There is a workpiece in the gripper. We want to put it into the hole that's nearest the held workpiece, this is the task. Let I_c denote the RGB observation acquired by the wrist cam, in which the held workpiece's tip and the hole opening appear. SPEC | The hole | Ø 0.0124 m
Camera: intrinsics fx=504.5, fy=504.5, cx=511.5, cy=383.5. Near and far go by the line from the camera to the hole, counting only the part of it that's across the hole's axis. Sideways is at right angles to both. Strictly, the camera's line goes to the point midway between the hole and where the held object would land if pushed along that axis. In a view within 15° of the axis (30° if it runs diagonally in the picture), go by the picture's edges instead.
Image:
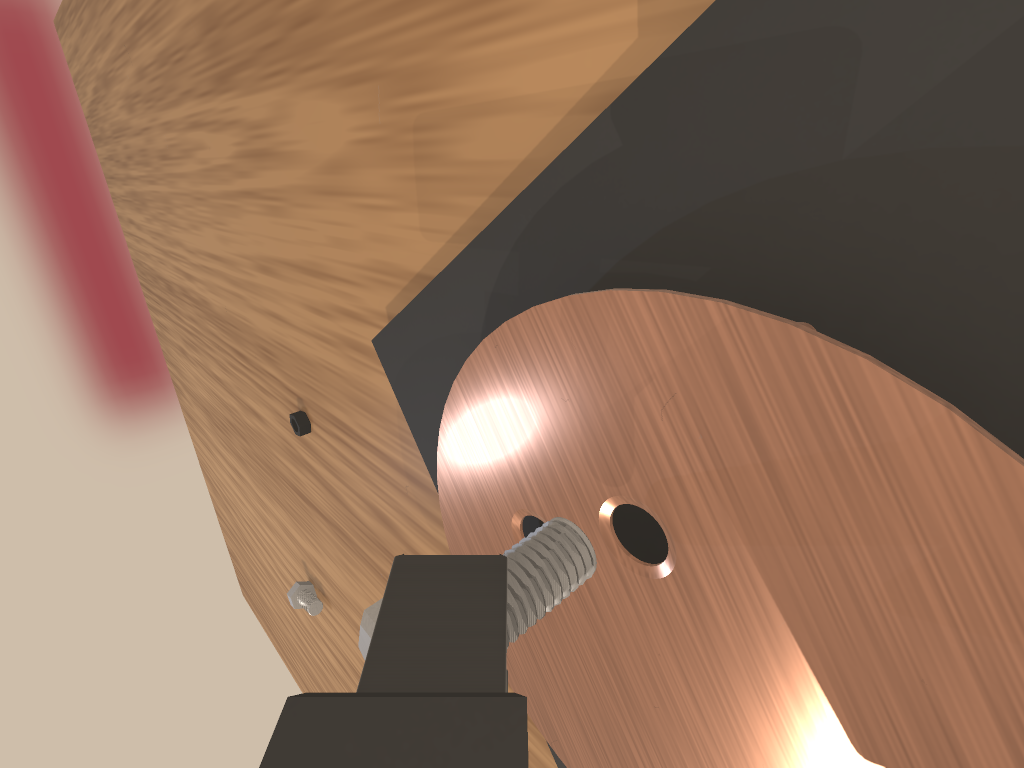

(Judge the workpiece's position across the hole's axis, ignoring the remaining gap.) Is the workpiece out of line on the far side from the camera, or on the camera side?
On the far side from the camera, 3 mm.
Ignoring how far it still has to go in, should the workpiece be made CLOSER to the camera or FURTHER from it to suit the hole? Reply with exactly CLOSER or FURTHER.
CLOSER
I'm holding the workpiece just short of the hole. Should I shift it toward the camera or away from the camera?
I should shift it toward the camera.
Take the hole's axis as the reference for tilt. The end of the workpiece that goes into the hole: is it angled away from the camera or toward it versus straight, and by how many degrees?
Toward the camera, 3.5°
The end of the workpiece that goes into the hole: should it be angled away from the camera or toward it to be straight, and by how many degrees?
Away from the camera, 3.5°
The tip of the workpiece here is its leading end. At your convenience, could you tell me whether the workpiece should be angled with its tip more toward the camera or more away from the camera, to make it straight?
Away
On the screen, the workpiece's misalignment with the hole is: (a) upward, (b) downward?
(a) upward
